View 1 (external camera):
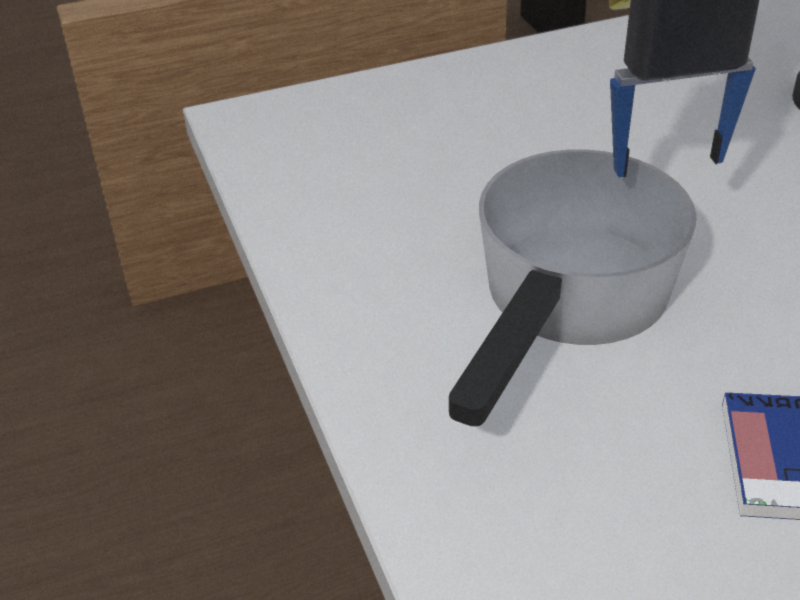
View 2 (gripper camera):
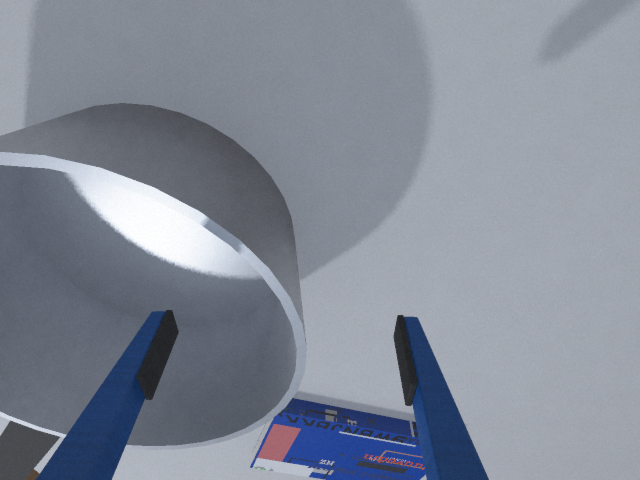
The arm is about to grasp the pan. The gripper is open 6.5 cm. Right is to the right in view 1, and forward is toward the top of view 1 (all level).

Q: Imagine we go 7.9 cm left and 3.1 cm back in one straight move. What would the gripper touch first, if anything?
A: Nothing
